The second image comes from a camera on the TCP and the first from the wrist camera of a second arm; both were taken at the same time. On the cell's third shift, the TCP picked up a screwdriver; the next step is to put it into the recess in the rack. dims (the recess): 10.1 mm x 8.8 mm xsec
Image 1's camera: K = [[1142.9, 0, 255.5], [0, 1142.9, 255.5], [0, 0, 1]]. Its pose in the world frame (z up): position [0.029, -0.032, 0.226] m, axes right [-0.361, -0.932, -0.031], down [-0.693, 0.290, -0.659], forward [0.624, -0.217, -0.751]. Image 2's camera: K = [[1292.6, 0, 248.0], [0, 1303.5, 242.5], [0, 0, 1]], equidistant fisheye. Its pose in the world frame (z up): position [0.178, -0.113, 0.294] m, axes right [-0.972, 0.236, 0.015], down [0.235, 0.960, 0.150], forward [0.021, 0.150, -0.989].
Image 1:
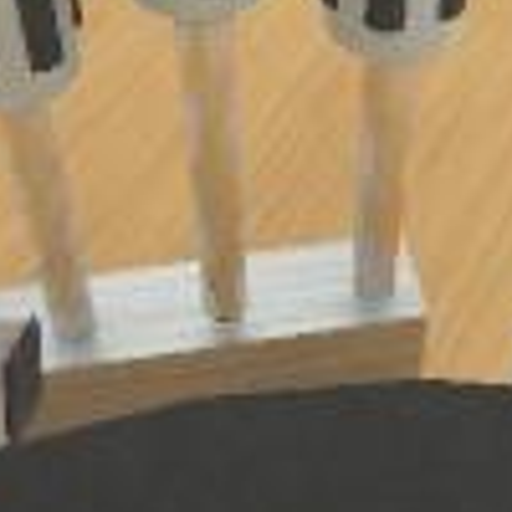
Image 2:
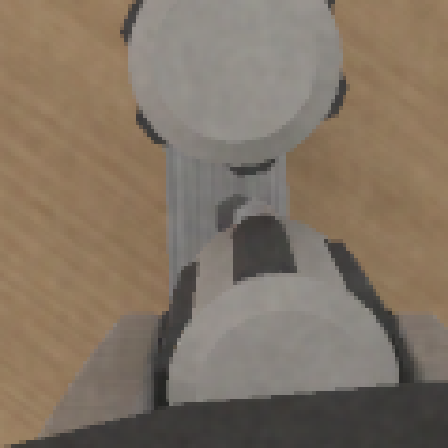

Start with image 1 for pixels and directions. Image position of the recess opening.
(225, 306)
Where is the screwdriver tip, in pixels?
(225, 305)
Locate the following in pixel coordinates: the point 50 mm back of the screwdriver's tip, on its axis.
(212, 138)
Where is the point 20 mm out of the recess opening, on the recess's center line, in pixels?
(221, 247)
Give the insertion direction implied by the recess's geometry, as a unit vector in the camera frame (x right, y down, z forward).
[0.03, 0.66, 0.75]
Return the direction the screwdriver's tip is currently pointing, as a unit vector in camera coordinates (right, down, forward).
[0.03, 0.66, 0.75]
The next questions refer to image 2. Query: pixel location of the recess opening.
(237, 217)
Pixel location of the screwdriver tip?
(256, 221)
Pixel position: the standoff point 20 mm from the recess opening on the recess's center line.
(237, 230)
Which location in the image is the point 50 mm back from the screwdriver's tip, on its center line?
(262, 261)
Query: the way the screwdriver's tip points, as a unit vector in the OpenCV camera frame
[-0.02, -0.15, 0.99]
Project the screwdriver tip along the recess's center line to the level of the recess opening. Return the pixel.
(255, 218)
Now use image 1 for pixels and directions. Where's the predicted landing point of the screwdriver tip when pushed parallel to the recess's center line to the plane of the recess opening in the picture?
(227, 320)
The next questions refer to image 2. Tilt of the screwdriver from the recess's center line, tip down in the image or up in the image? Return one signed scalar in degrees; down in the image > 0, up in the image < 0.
0
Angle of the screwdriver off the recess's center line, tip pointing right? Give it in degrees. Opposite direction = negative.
0
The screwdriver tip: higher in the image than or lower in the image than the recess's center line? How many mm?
0 mm
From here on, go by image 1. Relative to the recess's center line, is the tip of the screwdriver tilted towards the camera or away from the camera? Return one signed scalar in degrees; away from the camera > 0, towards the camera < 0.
0
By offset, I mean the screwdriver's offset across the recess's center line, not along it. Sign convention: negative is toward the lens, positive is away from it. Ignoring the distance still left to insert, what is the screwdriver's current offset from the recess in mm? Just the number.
-4
